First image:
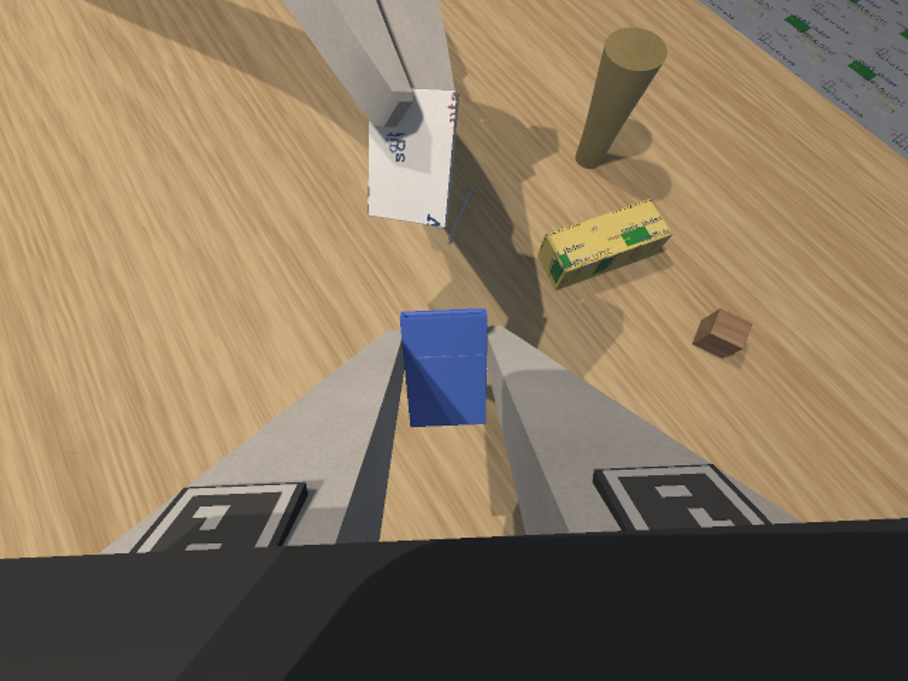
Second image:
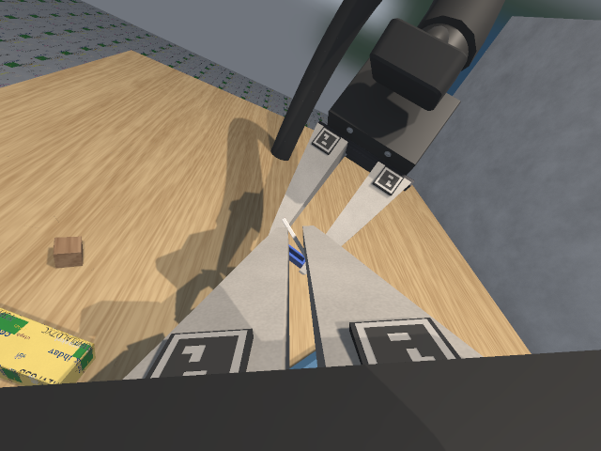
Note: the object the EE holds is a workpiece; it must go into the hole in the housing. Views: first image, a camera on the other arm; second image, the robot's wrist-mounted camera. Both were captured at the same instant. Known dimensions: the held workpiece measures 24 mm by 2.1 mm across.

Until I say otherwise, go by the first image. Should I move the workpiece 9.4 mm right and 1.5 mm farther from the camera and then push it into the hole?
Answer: Not yet. Tilt the workpiece's tail end 7 degrees left and 3 degrees closer to the camera, pivoting on its leading end. Twist it 23 degrees counterclockwise, as seen from its tail end. Then make that move, and guide it straight in.

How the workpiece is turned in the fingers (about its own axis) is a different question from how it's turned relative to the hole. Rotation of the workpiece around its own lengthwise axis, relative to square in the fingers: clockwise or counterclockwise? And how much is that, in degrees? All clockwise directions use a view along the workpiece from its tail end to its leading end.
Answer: counterclockwise, 27 degrees
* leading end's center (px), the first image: (406, 221)
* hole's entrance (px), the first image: (443, 313)
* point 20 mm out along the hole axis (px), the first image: (441, 252)
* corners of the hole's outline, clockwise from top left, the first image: (405, 313), (480, 310), (481, 313), (405, 317)
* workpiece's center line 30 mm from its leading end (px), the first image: (412, 98)
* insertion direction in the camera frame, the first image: [0.03, 0.88, 0.48]
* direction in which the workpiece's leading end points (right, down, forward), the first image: [-0.09, 0.90, 0.42]
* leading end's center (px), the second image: (302, 248)
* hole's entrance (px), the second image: (290, 250)
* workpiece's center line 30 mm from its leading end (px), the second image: (294, 237)
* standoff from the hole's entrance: 30.1 mm
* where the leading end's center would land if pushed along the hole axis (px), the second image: (301, 255)
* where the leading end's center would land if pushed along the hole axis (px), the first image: (414, 317)
